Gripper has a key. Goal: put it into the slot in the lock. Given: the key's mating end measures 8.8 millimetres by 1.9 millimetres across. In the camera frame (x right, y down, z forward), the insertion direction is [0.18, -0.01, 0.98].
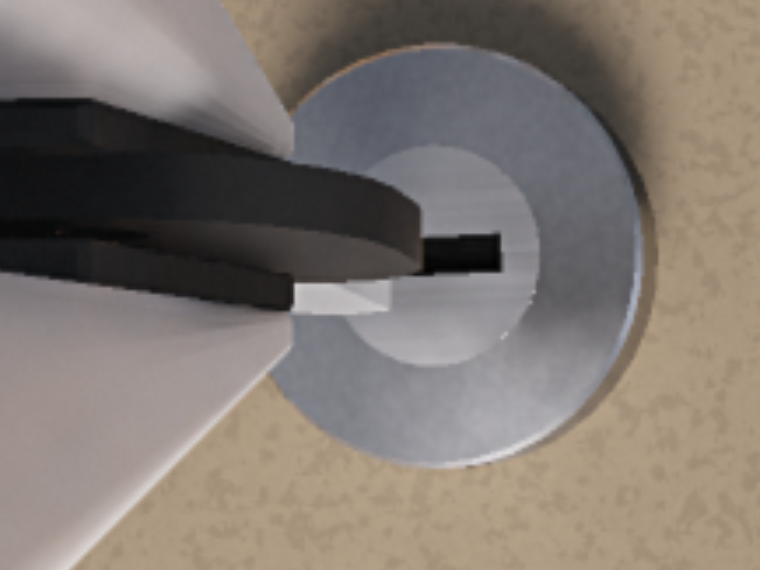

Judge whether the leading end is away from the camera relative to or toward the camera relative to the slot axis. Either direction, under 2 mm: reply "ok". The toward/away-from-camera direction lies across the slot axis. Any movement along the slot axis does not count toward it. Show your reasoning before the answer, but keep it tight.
Leading end at (333, 299), slot at (432, 256)
Gap along the axis ≈ 6.3 mm
Pushed straight in, it lands at (365, 304)
Its miss has a component of 57.2 px away from the camera
Scale that way ≈ 14.26 px/mm
Offset = 57.2 / 14.26 = 4.0 mm
=> away
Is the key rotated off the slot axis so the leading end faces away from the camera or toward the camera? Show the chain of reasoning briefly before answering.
Leading end at (333, 299)
30 mm back along its center line: (185, 236)
If it were straight, that would be at (130, 269)
The difference has a component of 46.4 px toward the camera
At about 18.67 px/mm, that's 46.4 / 18.67 = 2.5 mm
Its back end leans asin(2.5 / 30) = 5° that way, so its leading end points away from the camera
=> away
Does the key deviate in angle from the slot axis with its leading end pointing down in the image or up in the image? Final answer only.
down
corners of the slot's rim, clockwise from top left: (363, 240), (501, 232), (502, 272), (365, 278)
